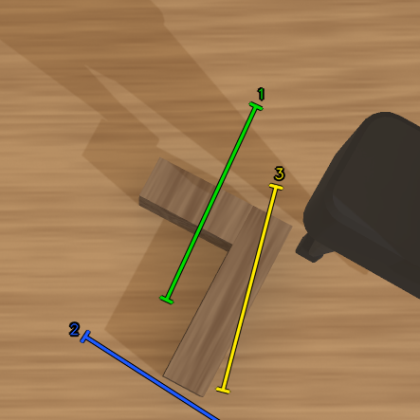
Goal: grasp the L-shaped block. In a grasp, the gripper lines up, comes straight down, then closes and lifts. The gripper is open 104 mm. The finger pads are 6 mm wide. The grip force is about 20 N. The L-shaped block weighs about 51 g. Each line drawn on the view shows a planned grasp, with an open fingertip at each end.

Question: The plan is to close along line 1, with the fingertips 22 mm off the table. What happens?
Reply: It's held firmly, and lifts cleanly.
